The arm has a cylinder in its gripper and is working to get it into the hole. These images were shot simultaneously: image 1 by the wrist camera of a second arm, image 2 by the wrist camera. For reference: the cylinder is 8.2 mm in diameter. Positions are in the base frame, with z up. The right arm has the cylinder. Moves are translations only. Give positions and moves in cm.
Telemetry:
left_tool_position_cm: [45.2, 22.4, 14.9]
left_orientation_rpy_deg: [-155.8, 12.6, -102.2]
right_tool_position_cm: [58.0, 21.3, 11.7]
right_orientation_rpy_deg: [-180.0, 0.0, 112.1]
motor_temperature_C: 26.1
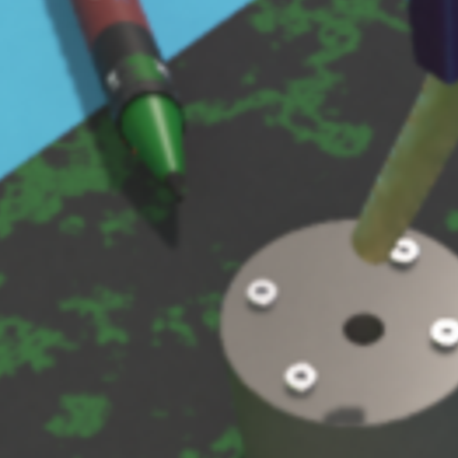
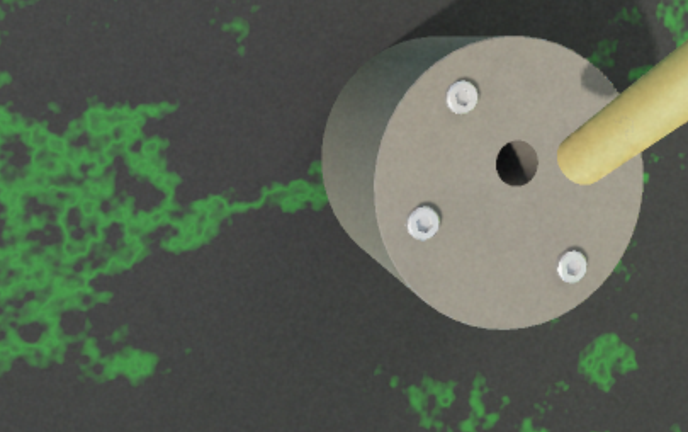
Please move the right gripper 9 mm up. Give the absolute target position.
[58.0, 21.3, 12.6]
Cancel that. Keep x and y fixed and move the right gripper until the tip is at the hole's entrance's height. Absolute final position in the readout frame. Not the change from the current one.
[58.0, 21.3, 9.3]
